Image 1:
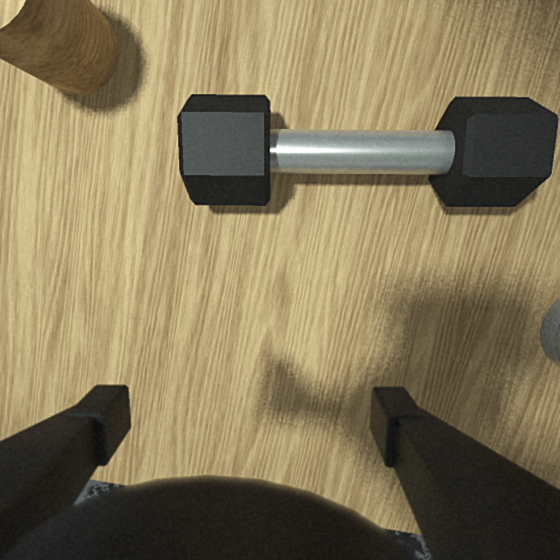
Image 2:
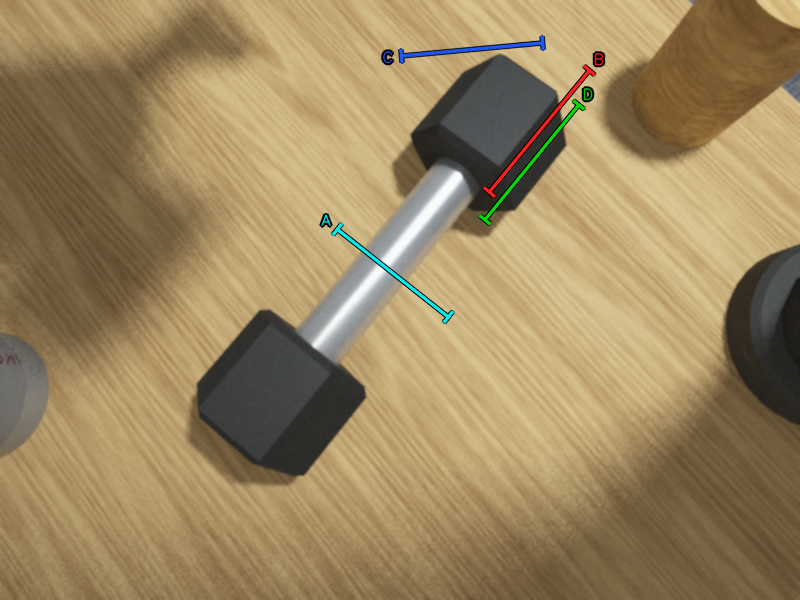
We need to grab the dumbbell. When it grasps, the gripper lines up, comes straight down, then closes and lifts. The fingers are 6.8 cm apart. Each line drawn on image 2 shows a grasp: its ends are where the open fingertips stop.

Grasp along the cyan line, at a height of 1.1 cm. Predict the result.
It's held firmly, and lifts cleanly.
